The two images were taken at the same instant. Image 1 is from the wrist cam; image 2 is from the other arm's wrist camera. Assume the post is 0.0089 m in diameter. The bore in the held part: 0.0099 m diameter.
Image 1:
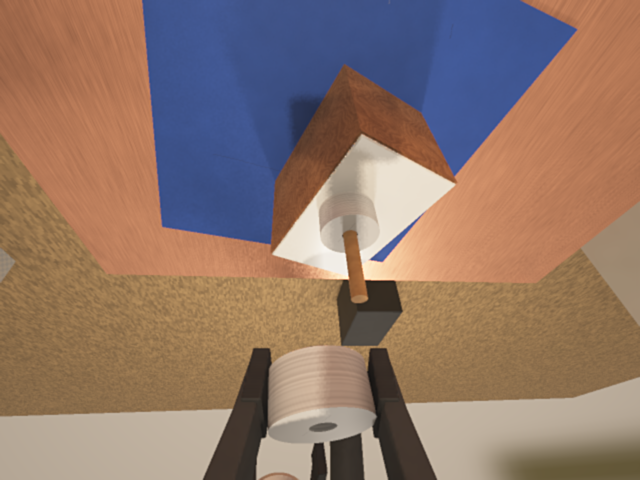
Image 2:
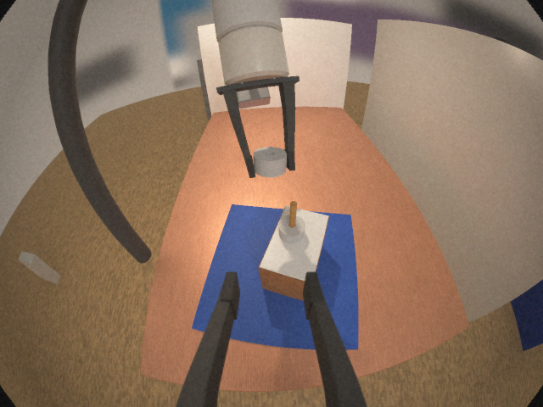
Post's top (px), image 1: [359, 299]
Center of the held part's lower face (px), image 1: [317, 368]
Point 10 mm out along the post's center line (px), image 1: [362, 316]
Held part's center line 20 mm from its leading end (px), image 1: [323, 425]
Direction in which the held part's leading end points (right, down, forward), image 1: [-0.11, -0.68, 0.72]
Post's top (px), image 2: [293, 203]
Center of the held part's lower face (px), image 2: [270, 169]
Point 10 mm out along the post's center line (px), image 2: [294, 197]
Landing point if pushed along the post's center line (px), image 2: [271, 194]
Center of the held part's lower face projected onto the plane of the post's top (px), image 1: [313, 279]

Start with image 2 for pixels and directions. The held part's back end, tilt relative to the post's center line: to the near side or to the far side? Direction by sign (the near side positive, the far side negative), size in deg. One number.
-8

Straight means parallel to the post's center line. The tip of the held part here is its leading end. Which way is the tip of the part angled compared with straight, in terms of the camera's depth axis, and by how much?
Toward the camera, 8°

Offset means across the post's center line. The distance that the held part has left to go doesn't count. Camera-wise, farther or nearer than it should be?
Farther

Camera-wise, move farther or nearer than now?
Nearer

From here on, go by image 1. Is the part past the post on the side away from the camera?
No

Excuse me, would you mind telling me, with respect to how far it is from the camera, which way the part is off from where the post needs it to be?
Too near the camera
